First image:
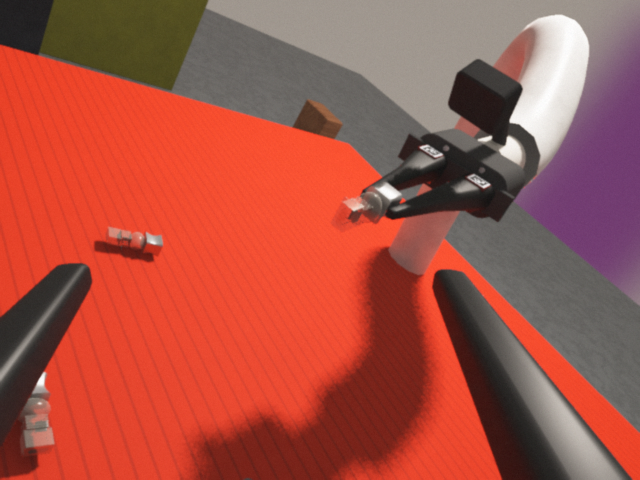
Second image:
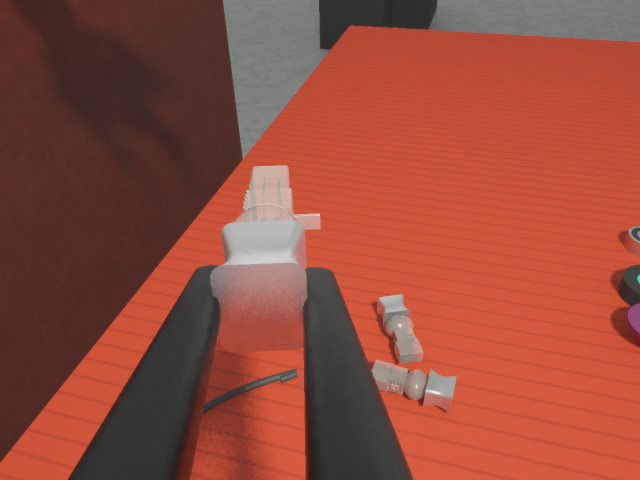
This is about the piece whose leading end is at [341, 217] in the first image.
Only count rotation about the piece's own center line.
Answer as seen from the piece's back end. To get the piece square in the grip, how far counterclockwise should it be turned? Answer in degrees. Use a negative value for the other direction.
-4.1
